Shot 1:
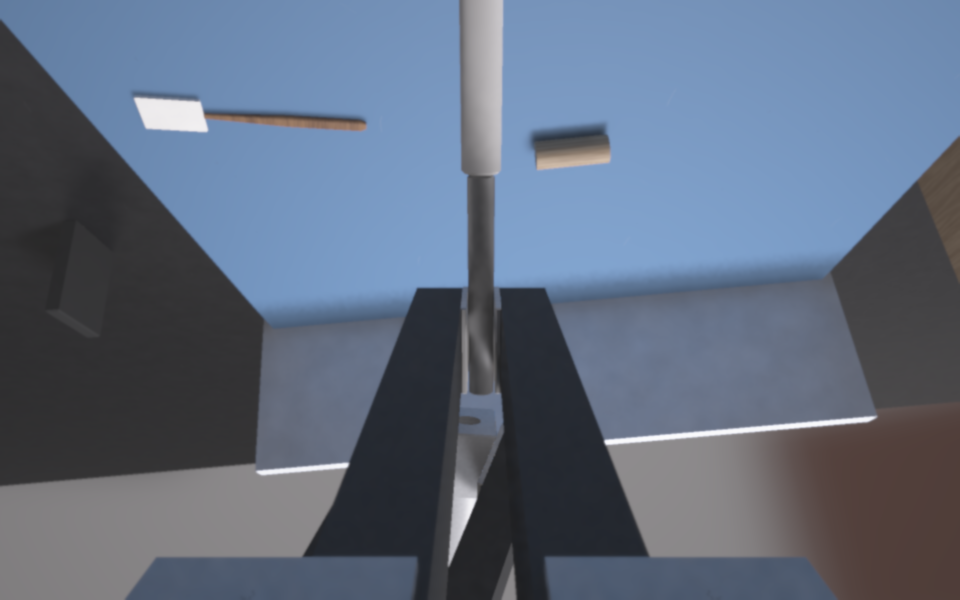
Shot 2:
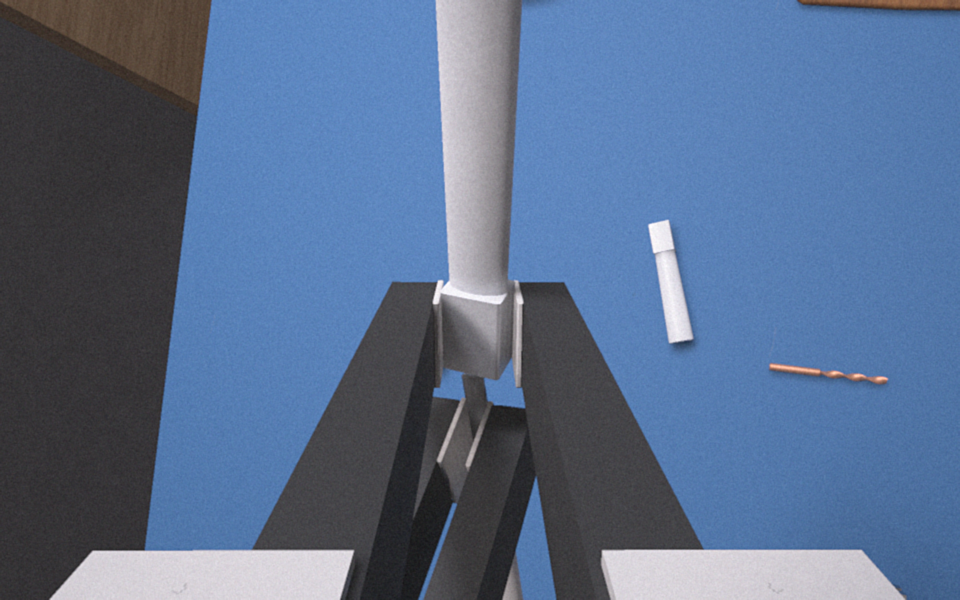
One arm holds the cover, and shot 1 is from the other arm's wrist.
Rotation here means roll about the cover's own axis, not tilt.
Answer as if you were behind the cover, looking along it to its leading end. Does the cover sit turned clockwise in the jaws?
yes

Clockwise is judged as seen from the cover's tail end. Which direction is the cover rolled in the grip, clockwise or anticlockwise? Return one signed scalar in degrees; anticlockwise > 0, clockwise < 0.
-21
